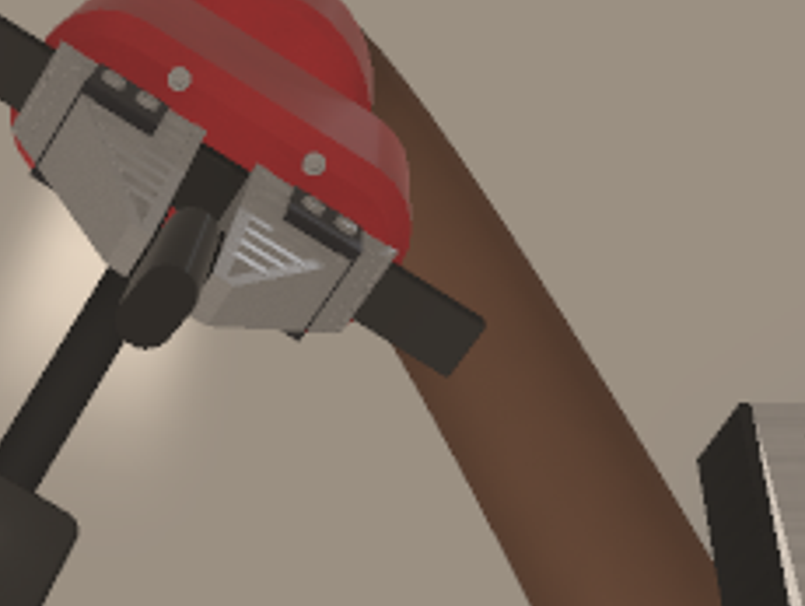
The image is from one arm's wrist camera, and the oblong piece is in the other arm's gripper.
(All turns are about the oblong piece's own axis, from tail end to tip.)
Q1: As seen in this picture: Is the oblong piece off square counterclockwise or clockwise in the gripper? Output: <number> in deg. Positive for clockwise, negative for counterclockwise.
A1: 6

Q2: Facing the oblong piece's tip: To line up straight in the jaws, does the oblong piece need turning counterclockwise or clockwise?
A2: Counterclockwise
